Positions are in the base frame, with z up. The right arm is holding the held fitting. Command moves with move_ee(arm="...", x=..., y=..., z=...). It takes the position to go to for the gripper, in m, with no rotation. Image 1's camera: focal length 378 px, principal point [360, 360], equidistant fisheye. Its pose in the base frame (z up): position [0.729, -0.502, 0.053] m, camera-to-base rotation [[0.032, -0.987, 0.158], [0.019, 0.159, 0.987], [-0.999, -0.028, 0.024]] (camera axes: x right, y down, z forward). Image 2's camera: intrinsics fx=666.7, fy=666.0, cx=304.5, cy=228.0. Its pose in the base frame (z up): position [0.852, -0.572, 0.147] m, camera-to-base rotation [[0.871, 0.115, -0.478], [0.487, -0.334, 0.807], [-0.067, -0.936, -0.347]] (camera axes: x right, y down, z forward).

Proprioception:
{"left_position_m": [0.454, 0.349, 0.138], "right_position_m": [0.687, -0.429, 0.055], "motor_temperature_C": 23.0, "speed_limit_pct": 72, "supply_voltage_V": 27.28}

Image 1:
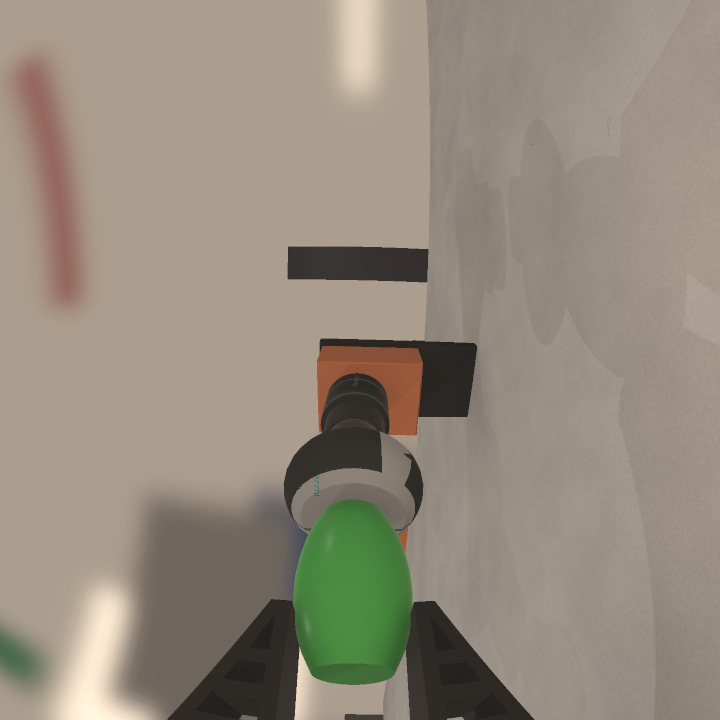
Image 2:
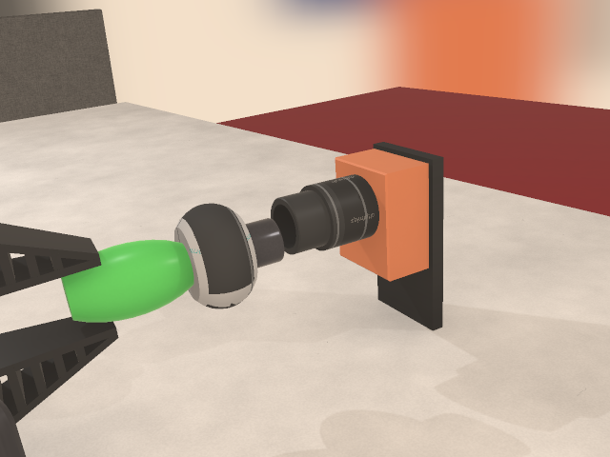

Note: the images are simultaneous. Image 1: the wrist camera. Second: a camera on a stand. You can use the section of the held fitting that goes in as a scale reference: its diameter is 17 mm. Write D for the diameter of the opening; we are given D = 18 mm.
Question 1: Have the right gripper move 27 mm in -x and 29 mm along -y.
move_ee(arm="right", x=0.660, y=-0.458, z=0.055)

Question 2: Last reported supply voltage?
27.28 V

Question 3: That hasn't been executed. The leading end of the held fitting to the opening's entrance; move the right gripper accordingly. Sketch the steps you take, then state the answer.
Now at [0.687, -0.429, 0.055]
Move by [-0.003, 0.012, 0.001]
x: 0.687 - 0.003 = 0.684
y: -0.429 + 0.012 = -0.417
z: 0.055 + 0.001 = 0.056
So: move_ee(arm="right", x=0.684, y=-0.417, z=0.056)
